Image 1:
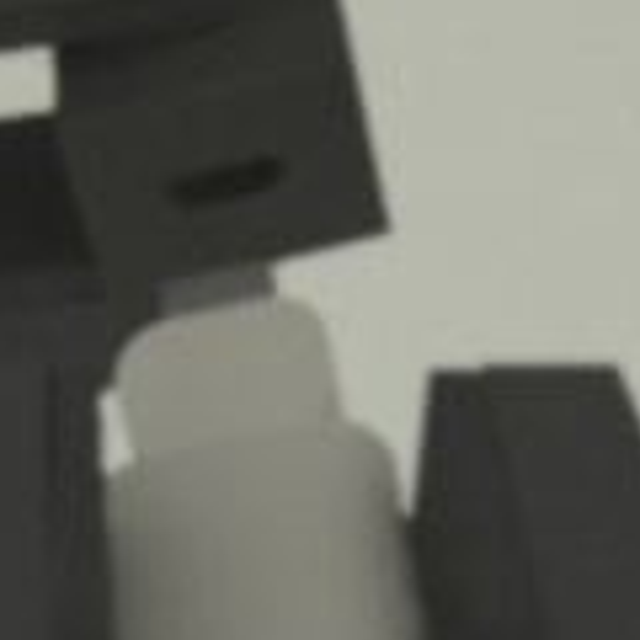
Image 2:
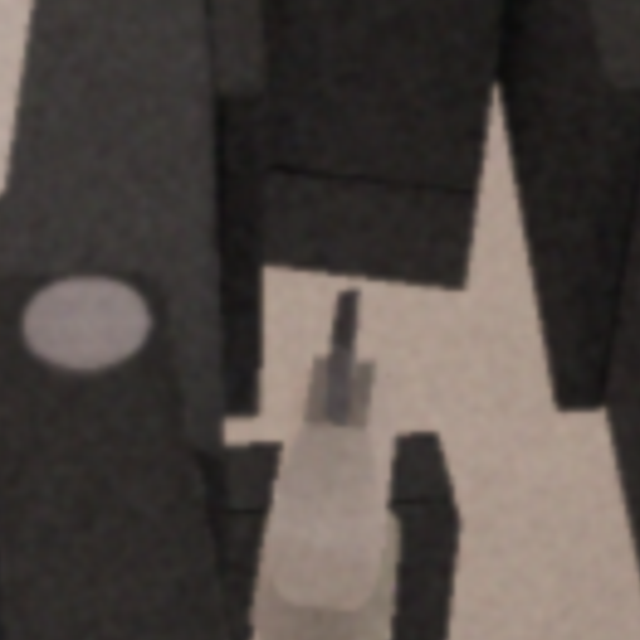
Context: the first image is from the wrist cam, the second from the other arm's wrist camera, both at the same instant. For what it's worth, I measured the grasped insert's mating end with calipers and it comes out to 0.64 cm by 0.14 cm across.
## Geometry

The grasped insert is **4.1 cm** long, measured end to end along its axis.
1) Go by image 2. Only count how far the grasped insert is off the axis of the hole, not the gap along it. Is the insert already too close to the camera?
Yes
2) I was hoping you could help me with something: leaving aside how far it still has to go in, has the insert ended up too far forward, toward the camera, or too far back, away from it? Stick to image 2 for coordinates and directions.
forward
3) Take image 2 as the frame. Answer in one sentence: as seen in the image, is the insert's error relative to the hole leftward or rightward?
Its error is leftward.
